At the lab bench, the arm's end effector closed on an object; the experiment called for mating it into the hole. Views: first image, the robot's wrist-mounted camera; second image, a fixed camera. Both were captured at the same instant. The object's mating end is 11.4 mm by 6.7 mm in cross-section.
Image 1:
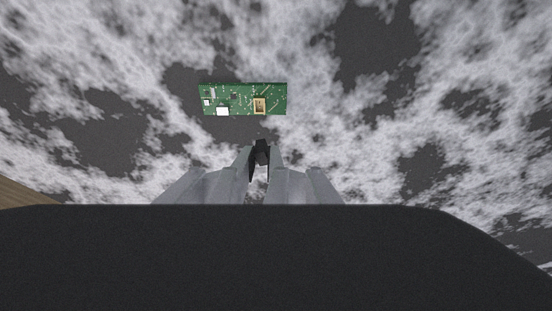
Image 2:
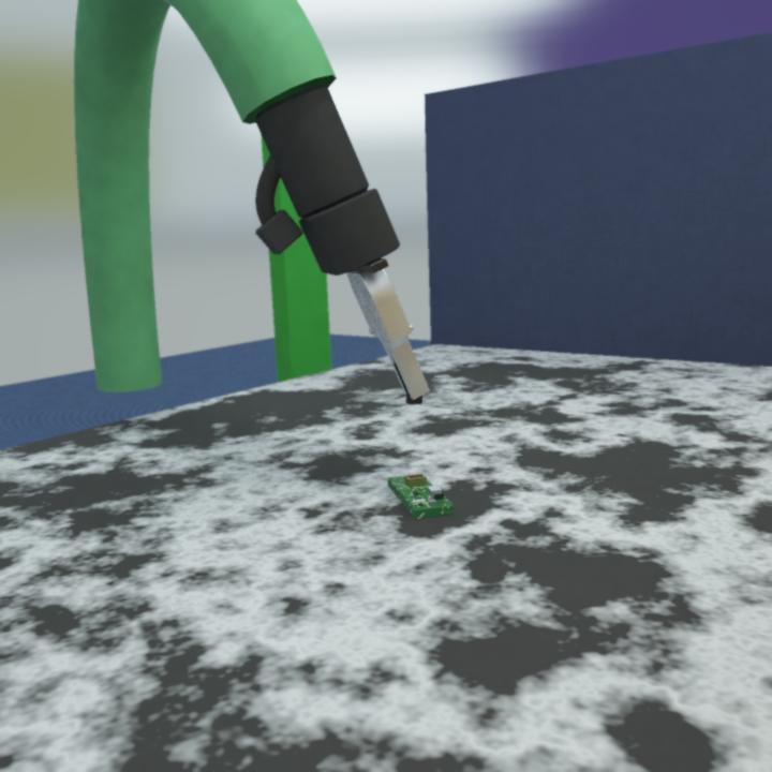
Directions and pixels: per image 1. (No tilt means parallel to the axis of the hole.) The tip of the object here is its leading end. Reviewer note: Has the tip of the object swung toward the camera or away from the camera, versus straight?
The tip has swung 8.5° toward the camera.
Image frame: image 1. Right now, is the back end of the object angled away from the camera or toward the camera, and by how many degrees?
Away from the camera, 8.5 degrees
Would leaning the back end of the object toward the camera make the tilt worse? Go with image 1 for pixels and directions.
No
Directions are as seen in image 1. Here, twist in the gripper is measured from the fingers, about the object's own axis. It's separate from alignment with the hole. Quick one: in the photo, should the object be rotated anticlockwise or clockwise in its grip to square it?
It should be rotated clockwise in its grip.
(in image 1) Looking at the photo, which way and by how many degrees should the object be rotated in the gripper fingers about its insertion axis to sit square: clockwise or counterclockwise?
clockwise, 15.5°
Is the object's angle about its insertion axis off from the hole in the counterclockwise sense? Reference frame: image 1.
Yes.
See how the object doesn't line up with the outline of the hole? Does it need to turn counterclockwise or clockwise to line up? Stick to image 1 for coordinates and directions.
clockwise
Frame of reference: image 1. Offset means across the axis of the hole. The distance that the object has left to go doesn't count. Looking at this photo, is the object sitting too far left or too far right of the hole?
It's sitting too far right.
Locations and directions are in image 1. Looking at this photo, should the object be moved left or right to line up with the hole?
It should be moved left.
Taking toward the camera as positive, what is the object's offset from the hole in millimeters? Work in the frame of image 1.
-1 mm
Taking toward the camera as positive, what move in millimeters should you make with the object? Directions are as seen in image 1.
1 mm
